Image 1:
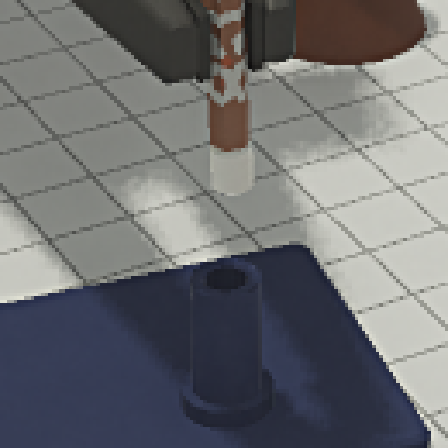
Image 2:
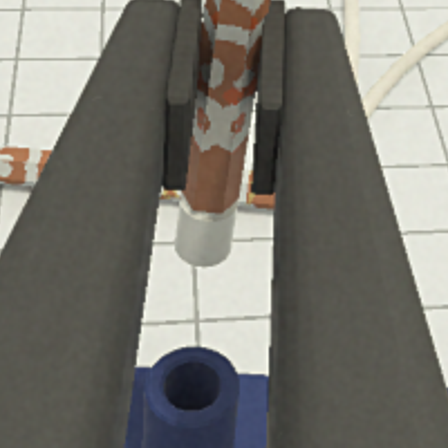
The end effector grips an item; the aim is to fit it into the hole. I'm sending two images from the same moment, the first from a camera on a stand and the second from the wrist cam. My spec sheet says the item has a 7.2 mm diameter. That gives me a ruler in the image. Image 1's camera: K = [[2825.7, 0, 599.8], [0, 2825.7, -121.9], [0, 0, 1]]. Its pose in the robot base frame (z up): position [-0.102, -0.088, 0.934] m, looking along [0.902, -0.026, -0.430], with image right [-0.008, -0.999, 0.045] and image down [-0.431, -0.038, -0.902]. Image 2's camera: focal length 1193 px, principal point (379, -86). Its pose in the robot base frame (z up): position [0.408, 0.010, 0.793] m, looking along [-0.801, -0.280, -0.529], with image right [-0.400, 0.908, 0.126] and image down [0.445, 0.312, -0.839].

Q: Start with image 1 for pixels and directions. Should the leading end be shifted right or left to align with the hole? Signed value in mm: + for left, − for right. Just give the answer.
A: +1.4
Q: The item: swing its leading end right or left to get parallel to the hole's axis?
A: left
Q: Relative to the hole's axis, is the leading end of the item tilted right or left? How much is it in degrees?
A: right, 2 degrees
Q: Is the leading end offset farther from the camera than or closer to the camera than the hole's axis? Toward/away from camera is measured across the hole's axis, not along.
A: closer
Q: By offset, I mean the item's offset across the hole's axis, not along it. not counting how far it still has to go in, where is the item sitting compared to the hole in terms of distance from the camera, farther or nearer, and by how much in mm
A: nearer, 3.9 mm
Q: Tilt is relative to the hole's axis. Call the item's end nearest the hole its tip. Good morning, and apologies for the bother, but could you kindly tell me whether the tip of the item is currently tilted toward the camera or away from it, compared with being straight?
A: Away
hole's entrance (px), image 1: (225, 276)
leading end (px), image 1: (232, 187)
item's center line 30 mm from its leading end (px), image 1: (225, 40)
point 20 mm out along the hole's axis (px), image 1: (224, 180)
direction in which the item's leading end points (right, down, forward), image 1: [-0.02, 0.87, 0.49]
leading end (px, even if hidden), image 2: (202, 251)
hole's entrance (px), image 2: (192, 383)
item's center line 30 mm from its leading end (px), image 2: (228, 63)
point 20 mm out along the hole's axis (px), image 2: (199, 282)
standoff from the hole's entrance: 20.9 mm
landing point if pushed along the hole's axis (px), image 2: (195, 357)
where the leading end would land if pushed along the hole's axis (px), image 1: (234, 289)
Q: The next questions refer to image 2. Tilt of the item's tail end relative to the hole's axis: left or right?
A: right
